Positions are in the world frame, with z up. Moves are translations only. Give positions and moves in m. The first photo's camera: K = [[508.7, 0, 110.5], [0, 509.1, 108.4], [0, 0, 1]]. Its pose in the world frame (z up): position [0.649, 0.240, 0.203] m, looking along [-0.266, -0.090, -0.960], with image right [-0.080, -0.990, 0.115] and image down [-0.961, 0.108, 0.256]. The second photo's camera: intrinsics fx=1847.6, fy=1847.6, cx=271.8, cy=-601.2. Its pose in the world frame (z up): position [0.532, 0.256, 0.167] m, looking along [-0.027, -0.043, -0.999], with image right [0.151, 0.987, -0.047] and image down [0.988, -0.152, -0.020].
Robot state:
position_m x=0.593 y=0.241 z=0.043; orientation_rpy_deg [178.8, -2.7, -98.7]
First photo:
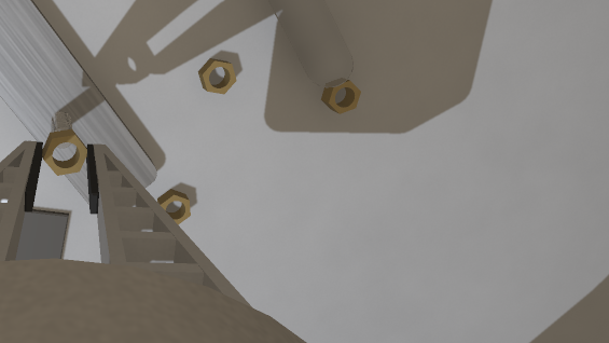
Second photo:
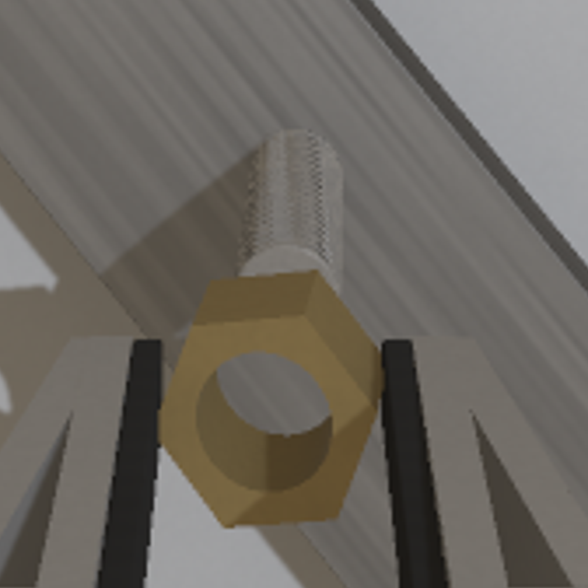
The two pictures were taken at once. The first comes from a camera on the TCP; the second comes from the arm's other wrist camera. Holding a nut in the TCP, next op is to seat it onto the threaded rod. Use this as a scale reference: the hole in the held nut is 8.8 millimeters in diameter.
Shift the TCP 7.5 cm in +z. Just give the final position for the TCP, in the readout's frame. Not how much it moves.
x=0.593 y=0.241 z=0.118
